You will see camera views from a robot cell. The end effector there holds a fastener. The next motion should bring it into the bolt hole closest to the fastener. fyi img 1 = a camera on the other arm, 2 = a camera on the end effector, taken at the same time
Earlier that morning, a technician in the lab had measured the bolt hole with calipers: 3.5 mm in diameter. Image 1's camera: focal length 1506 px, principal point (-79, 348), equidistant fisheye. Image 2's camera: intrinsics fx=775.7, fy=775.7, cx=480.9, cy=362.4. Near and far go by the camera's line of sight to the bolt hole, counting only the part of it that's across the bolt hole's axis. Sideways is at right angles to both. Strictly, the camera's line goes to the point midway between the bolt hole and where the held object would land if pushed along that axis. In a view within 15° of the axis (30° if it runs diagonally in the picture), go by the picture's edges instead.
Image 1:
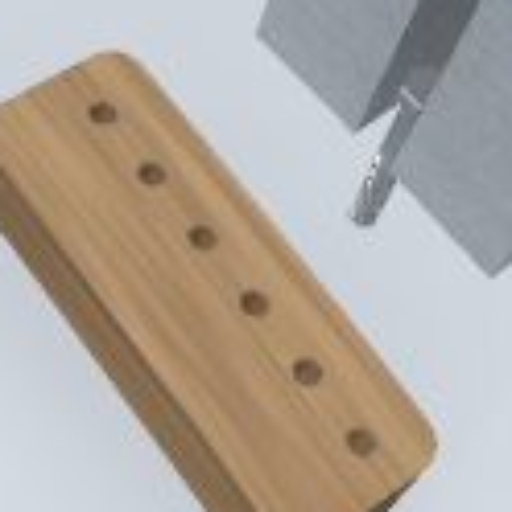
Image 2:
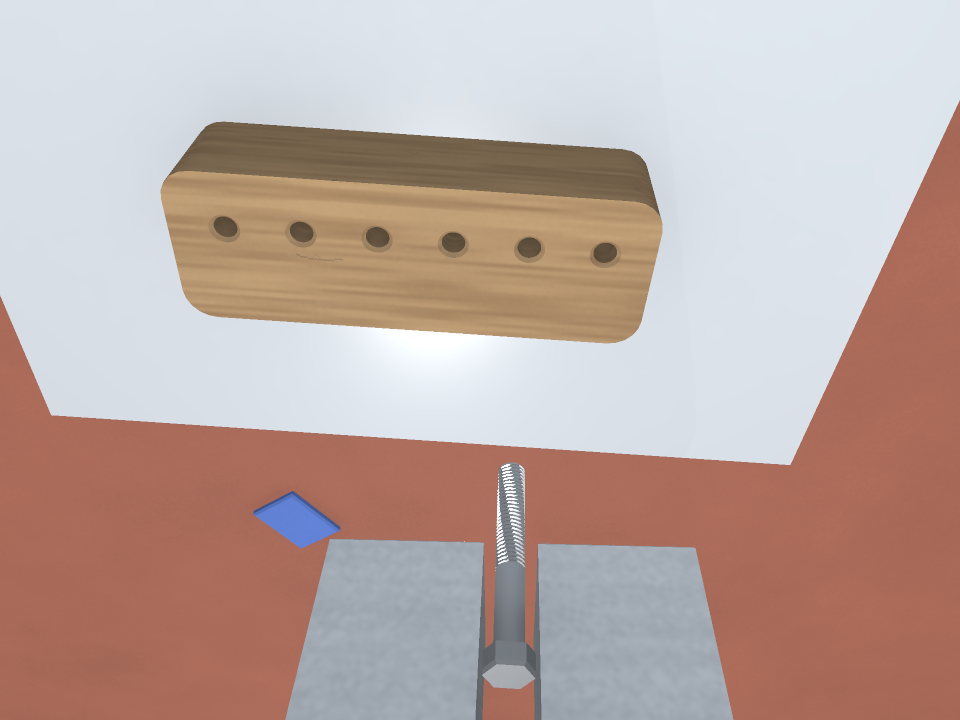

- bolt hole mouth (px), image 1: (309, 370)
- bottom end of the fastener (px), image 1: (362, 216)
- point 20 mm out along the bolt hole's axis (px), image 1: (348, 302)
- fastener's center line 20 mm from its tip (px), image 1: (416, 110)
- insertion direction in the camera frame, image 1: [0.01, 0.40, 0.92]
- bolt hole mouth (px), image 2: (529, 249)
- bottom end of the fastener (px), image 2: (511, 470)
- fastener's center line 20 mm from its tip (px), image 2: (509, 635)
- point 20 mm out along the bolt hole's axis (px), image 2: (530, 333)
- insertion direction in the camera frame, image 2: [0.04, -0.65, 0.76]
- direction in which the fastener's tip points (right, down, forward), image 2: [0.04, -0.65, 0.76]
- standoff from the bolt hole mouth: 40.7 mm
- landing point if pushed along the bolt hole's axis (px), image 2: (514, 267)
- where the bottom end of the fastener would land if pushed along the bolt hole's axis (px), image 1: (280, 371)
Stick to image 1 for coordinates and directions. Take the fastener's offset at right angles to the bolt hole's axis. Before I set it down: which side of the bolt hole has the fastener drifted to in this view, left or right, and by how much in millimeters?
Left, 3.2 millimeters
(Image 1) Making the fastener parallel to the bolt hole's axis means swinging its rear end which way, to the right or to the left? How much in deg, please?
0 degrees
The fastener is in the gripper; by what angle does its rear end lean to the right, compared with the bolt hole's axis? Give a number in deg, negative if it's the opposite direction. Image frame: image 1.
0
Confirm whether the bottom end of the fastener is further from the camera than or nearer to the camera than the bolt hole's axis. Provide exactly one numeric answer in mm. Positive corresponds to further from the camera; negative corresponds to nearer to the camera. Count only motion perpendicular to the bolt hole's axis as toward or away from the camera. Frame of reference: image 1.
-2.1
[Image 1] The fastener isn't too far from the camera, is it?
No, it isn't.
